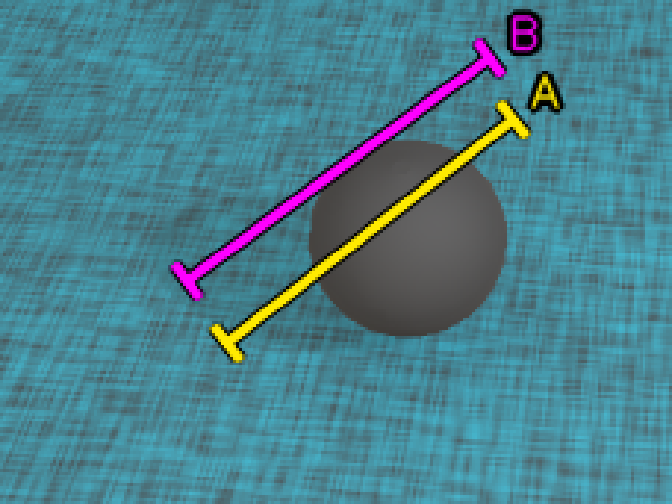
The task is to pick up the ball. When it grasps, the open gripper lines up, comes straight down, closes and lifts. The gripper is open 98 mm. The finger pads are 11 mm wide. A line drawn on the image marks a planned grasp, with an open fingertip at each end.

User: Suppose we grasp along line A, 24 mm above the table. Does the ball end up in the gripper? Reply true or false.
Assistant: true
